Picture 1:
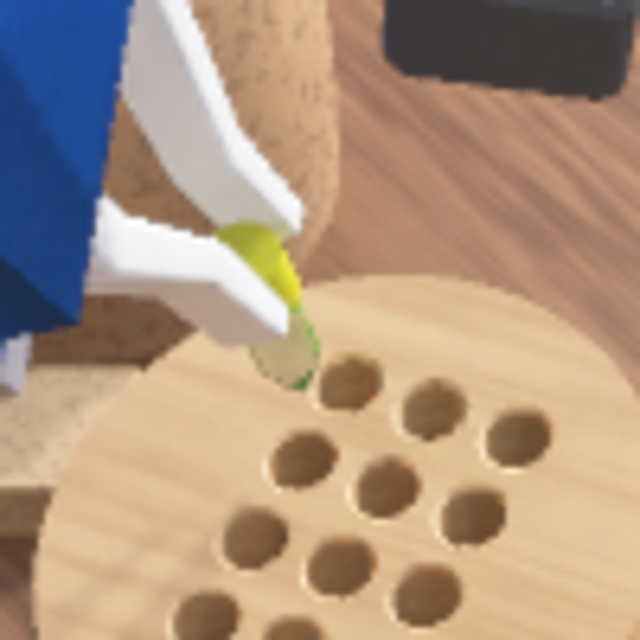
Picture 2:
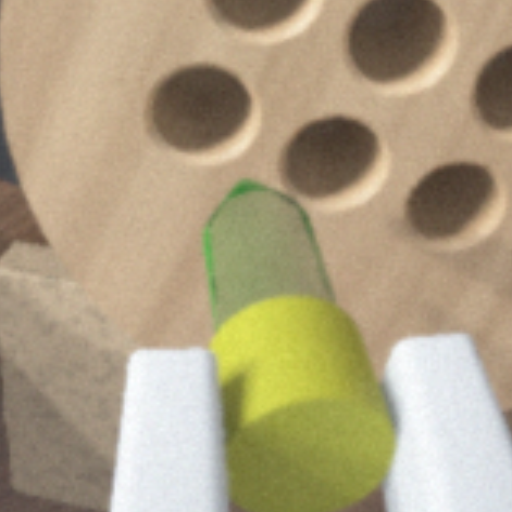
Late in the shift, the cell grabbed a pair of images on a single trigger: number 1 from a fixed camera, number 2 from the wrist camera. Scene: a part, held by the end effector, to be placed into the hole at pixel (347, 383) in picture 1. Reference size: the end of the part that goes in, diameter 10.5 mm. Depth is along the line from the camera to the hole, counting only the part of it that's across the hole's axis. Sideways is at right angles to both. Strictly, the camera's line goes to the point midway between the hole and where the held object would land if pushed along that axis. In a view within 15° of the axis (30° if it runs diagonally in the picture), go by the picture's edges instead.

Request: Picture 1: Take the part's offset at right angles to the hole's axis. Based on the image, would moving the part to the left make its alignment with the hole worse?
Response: Yes
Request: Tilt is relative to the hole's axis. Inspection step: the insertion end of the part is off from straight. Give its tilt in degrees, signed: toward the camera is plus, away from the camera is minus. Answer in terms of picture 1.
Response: -5°
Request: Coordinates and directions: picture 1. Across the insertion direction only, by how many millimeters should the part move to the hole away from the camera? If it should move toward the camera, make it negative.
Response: +2 mm
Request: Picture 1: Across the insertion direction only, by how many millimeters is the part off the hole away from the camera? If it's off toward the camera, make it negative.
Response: -2 mm
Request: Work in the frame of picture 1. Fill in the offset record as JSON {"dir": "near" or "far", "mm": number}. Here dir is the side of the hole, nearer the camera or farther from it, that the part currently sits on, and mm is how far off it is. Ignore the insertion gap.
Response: {"dir": "near", "mm": 2}
